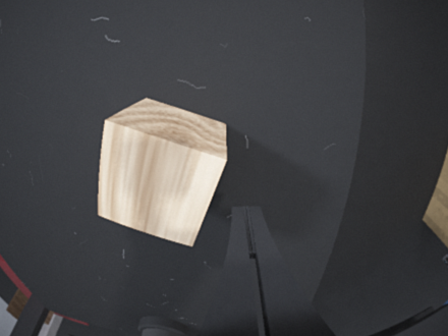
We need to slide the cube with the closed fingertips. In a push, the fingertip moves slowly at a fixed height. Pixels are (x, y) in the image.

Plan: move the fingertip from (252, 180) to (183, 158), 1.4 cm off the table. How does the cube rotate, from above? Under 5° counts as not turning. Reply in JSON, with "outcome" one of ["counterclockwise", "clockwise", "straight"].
{"outcome": "straight"}
